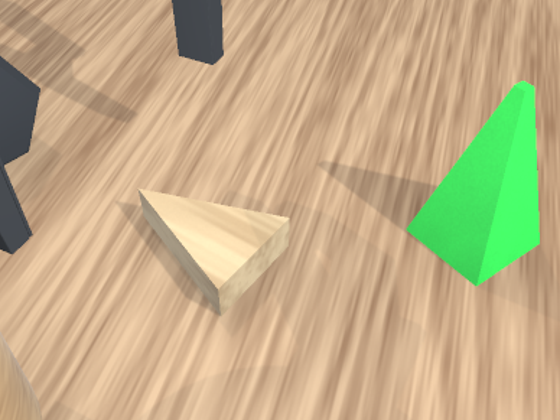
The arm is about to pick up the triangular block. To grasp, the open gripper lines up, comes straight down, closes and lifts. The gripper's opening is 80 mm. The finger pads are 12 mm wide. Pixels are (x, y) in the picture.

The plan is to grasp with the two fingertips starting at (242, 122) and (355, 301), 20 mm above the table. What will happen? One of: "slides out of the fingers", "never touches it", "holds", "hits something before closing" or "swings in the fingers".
never touches it
